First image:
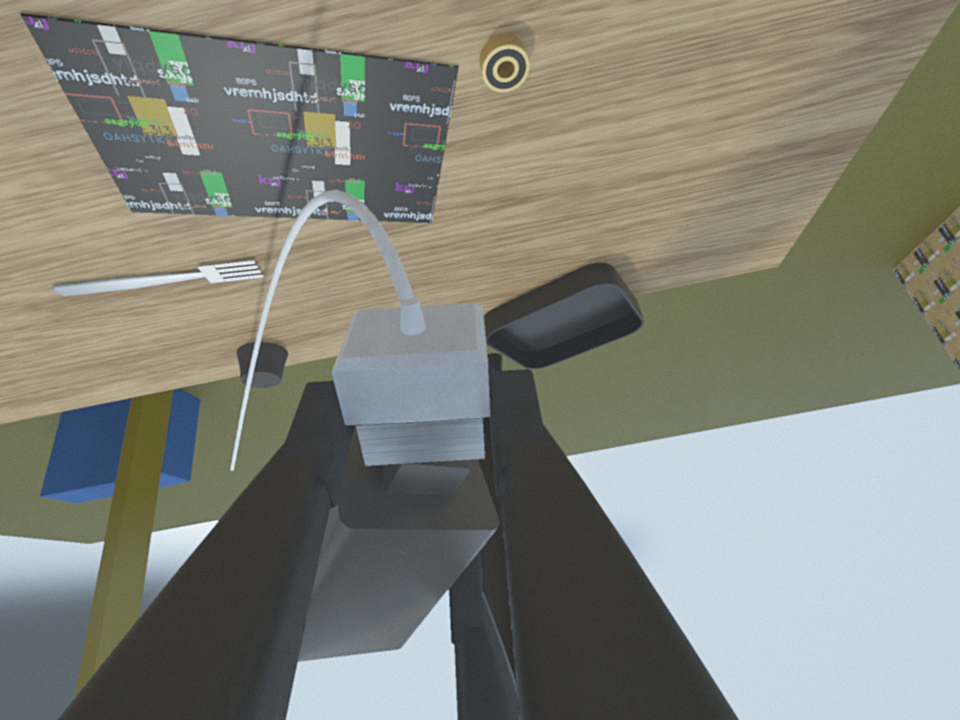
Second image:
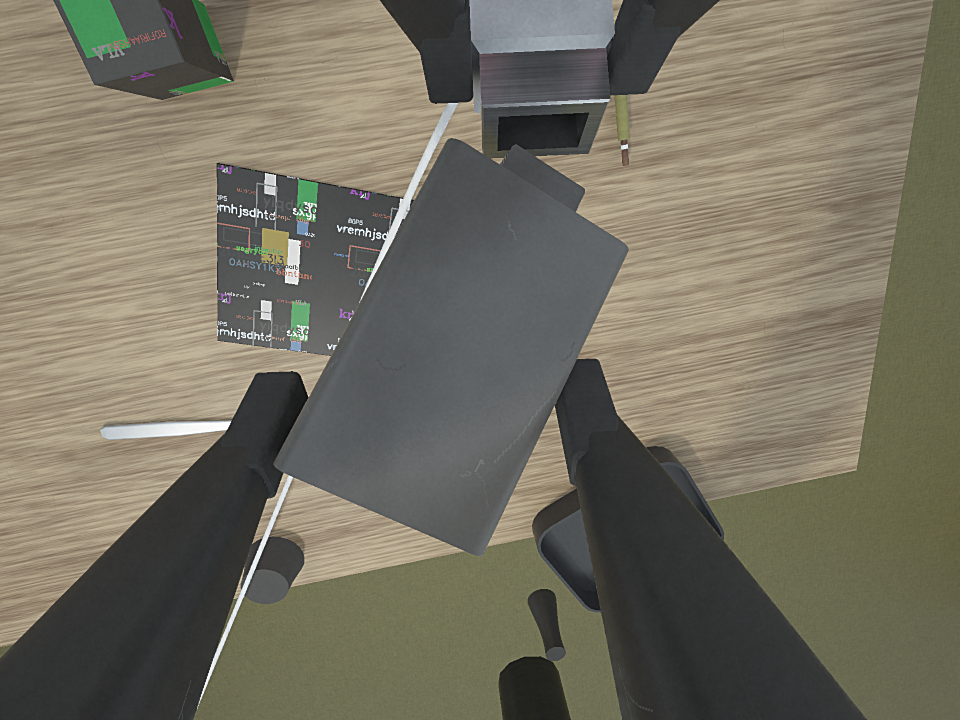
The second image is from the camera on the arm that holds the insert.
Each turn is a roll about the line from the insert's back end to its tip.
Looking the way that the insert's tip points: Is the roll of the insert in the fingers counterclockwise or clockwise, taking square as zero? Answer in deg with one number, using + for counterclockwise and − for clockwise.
-16
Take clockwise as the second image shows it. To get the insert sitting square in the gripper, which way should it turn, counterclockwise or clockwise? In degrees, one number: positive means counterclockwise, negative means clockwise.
16
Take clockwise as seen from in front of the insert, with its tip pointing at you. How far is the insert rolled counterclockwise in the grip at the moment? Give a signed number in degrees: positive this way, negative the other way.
16
